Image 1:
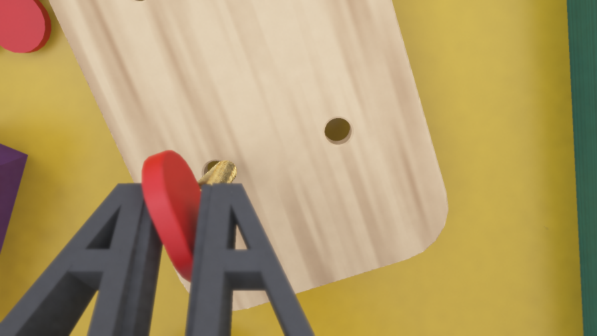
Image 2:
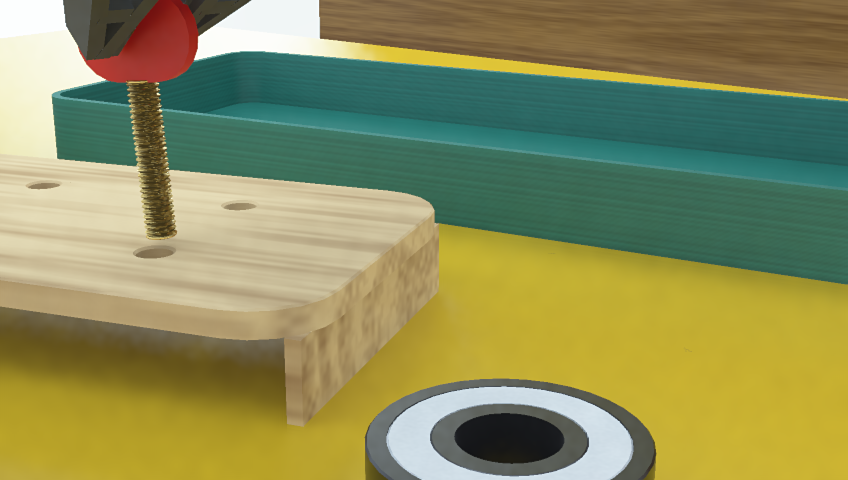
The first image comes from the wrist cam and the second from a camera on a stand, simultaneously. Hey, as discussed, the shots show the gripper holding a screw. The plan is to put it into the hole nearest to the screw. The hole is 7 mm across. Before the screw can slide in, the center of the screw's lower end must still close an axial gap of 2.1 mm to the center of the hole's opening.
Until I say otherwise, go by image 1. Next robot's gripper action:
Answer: Swing the screw's tail end 3 deg down in the image, pivoting on its tip. Move the screw 3.0 mm left and 1.4 mm down in the image. Then guide it straight in.
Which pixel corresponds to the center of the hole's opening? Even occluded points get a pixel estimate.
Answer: (216, 174)
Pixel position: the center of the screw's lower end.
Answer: (226, 171)
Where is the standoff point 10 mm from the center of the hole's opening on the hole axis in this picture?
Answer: (208, 185)
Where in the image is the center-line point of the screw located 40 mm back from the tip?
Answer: (180, 219)
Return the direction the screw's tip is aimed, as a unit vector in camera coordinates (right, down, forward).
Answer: [0.05, -0.21, 0.98]
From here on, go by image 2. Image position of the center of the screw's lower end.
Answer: (161, 235)
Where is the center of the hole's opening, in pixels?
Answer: (154, 251)
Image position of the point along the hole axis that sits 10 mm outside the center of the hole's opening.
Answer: (151, 200)
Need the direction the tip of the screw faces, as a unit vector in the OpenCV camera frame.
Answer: [0.06, 0.96, 0.28]
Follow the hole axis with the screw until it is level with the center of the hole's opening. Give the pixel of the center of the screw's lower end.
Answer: (162, 246)
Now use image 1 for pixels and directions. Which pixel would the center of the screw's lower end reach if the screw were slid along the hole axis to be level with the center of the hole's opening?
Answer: (227, 168)
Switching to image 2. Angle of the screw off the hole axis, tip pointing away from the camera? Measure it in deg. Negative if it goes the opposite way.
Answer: -2
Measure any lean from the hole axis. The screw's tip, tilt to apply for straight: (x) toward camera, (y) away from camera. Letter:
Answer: y
